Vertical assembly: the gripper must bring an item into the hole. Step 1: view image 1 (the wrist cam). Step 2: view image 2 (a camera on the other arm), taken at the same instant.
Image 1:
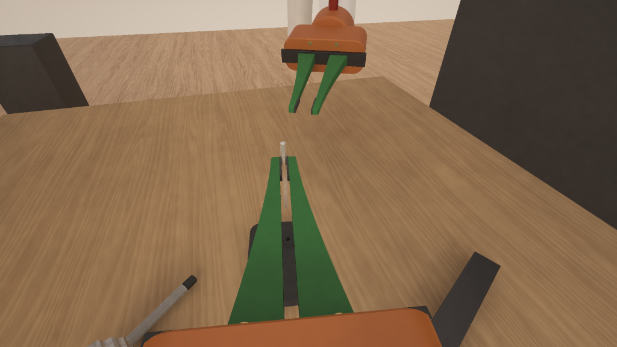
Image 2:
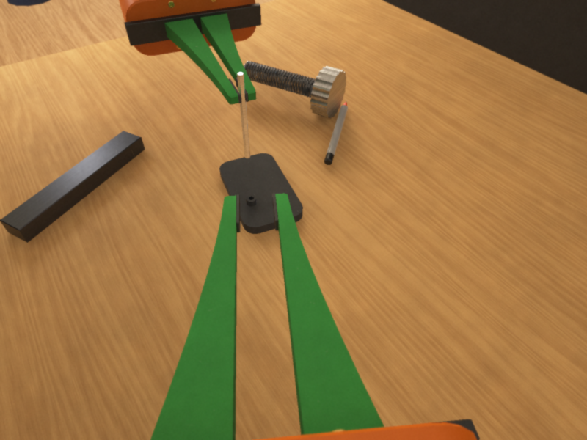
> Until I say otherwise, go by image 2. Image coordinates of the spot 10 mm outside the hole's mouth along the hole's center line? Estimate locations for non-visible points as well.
(250,188)
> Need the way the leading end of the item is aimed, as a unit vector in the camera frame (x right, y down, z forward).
[-0.01, 0.68, 0.73]
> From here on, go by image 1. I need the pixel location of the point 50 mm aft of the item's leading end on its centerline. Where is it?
(283,159)
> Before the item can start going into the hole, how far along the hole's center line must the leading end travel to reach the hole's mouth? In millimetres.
42 mm
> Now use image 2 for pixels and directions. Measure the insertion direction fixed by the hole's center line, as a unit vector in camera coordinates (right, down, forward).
[-0.01, 0.68, 0.73]
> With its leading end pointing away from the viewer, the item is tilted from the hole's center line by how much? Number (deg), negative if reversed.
0
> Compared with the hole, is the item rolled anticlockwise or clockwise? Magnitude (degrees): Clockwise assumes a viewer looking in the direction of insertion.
Hard to tell from this view: somewhere between 48° clockwise and 15° anticlockwise. A closer look or another angle would help.
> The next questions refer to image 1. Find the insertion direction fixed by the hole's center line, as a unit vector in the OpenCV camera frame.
[-0.01, 0.79, 0.62]
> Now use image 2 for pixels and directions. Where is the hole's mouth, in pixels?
(251,198)
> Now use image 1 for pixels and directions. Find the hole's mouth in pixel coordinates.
(287,239)
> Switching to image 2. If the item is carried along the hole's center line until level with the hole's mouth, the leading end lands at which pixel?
(251,198)
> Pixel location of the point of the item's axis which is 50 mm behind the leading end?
(242,94)
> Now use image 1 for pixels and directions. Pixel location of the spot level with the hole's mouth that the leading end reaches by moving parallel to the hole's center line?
(287,238)
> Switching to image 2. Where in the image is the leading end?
(247,157)
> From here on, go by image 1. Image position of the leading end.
(286,207)
